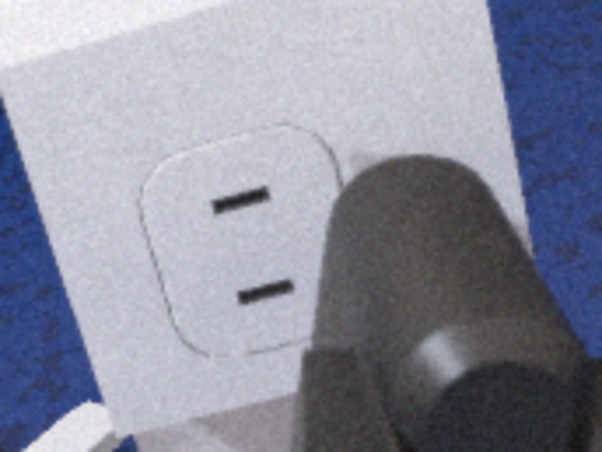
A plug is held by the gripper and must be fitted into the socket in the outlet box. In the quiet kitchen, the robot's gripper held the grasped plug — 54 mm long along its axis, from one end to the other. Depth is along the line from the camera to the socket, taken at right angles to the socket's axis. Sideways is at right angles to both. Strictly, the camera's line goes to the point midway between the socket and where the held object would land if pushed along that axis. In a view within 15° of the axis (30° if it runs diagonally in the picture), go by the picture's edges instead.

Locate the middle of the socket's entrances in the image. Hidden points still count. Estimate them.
(253, 246)
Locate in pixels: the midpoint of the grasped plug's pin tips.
(370, 210)
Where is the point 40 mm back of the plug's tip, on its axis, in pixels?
(449, 395)
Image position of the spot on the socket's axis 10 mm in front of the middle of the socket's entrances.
(264, 287)
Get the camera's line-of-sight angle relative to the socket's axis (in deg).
28°
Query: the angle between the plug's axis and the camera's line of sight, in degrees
27°
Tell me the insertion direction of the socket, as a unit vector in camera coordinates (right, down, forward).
[0.01, -0.48, 0.88]
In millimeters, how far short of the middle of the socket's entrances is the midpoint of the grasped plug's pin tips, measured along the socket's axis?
6 mm
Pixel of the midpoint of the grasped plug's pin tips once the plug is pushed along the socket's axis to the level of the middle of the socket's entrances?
(360, 186)
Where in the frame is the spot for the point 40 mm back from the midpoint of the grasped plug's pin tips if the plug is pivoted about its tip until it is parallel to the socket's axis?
(450, 401)
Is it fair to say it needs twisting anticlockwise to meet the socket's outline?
Yes
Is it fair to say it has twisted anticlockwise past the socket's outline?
No
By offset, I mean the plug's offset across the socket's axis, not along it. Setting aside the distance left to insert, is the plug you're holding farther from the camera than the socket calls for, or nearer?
Nearer
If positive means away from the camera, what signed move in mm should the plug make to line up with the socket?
+3 mm
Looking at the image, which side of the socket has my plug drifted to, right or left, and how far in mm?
Right, 14 mm
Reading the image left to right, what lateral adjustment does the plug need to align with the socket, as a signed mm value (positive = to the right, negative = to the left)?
-14 mm
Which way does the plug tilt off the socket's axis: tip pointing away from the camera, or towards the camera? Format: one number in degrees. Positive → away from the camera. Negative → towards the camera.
1
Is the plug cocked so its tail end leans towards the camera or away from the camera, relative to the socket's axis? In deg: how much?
Towards, 1°
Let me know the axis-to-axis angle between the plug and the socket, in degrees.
1°
